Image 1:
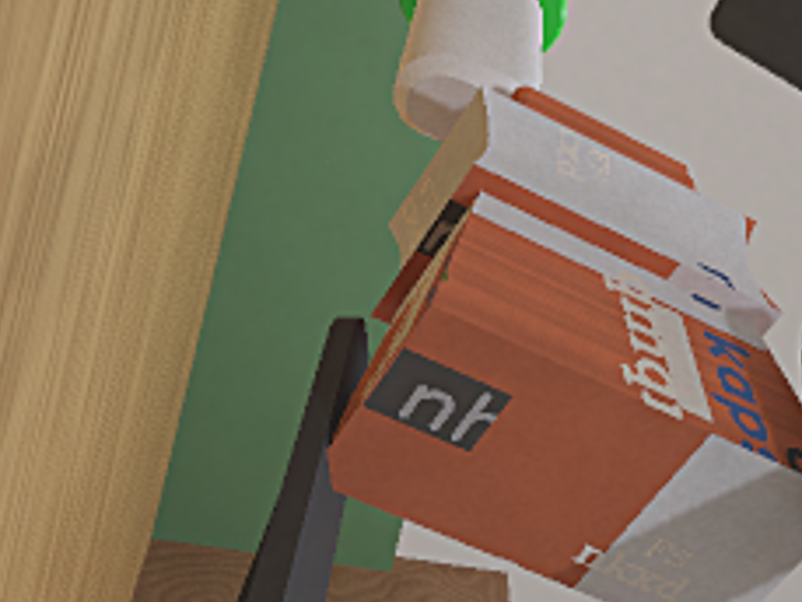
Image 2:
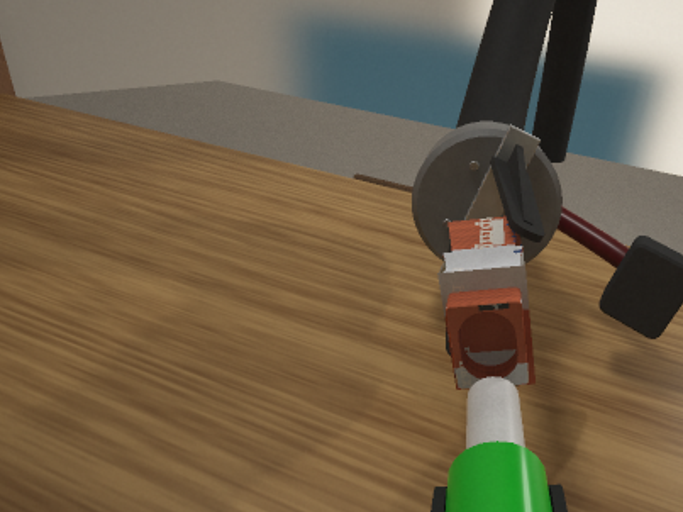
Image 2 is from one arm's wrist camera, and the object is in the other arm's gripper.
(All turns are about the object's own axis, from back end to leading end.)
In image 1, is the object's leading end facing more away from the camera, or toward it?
away
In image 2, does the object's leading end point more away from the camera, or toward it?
toward
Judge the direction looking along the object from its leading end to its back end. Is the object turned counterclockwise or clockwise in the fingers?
counterclockwise
